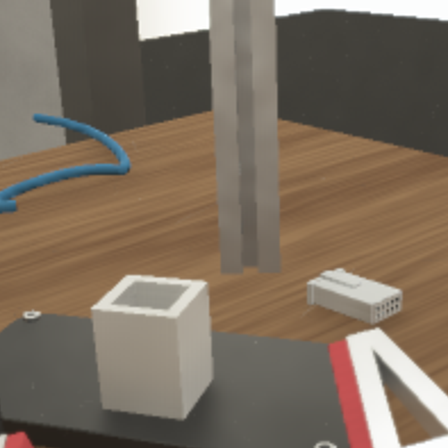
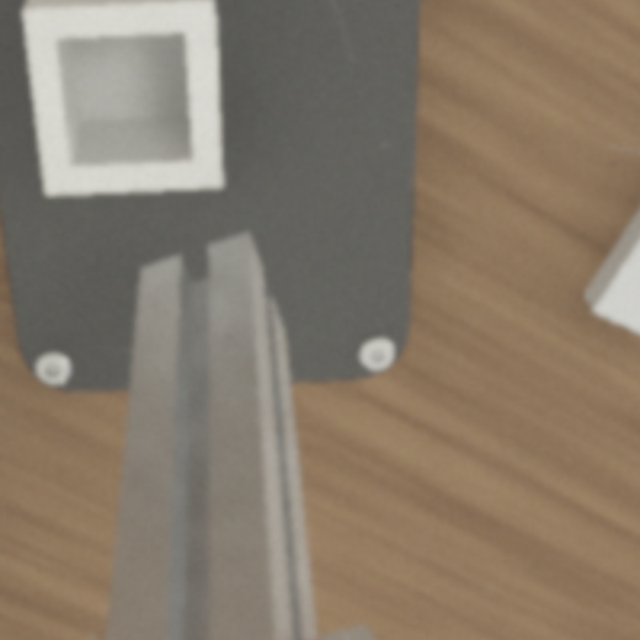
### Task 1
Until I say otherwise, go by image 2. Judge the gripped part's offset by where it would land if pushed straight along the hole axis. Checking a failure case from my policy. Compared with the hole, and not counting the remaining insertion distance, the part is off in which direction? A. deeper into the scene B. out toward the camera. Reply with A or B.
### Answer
A
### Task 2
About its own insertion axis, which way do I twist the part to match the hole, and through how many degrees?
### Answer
Clockwise, through 17 degrees.
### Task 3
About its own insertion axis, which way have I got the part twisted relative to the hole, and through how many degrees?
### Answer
Counterclockwise, through 17 degrees.
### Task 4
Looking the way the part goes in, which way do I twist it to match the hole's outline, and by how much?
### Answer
Clockwise, 17°
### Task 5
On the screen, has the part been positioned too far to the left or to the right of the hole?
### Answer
It has been positioned too far to the right.
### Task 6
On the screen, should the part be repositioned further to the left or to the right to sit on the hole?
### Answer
It should be repositioned further to the left.
